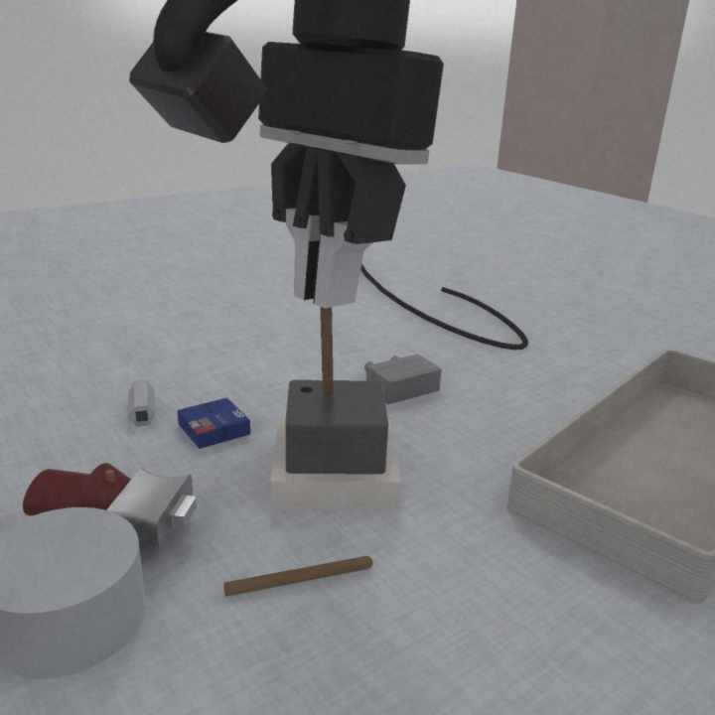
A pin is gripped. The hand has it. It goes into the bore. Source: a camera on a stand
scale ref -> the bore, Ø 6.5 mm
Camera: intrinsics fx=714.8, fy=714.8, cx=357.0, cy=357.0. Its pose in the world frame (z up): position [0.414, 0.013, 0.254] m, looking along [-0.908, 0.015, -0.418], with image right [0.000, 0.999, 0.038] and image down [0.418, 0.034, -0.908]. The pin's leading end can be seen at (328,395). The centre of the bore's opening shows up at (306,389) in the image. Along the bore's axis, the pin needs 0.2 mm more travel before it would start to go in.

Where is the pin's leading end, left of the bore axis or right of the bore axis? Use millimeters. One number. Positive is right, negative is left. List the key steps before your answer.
Tip at (328,395), bore at (306,389)
Gap along the axis ≈ 0.2 mm
Pushed straight in, it lands at (328,395)
Its miss has a component of 21.4 px right
Scale that way ≈ 1.97 px/mm
Offset = 21.4 / 1.97 = 10.9 mm
Final answer: 10.9
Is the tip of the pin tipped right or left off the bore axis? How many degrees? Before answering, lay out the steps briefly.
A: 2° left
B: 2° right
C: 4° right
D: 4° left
Tip at (328,395)
30 mm back along its center line: (326,340)
If it were straight, that would be at (329,340)
The difference has a component of 2.6 px left
At about 2.06 px/mm, that's 2.6 / 2.06 = 1.3 mm
Its back end leans asin(1.3 / 30) = 2° that way, so its tip points right
Final answer: B
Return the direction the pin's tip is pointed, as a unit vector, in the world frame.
[-0.01, 0.04, -1.00]
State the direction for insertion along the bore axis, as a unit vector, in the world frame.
[0.00, 0.00, -1.00]
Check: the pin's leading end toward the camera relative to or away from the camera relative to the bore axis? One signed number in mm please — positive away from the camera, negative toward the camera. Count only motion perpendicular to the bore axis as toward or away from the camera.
-6.3
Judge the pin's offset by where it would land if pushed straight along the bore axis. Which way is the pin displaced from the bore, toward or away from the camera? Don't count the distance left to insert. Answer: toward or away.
toward
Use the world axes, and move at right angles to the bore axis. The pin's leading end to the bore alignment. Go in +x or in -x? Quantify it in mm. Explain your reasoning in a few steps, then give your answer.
Move right ≈ -10.8 mm, along [-0.04, 1.00, 0.00]
Move away from the camera ≈ 6.3 mm, along [-1.00, -0.04, 0.00]
x: -10.8 × -0.04 + 6.3 × -1.0 = -5.9 mm
Final answer: -x, 5.9 mm
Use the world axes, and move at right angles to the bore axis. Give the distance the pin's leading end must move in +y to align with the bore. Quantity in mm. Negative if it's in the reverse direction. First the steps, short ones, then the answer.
Move right ≈ -10.8 mm, along [-0.04, 1.00, 0.00]
Move away from the camera ≈ 6.3 mm, along [-1.00, -0.04, 0.00]
y: -10.8 × 1.0 + 6.3 × -0.04 = -11.1 mm
Final answer: -11.1
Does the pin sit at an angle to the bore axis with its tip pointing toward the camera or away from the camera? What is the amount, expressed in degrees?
Away, 1°
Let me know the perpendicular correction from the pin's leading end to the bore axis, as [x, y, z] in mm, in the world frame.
[-5.8, -11.1, 0.0]
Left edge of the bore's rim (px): (300,389)
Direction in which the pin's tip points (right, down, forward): [0.00, 0.90, 0.43]
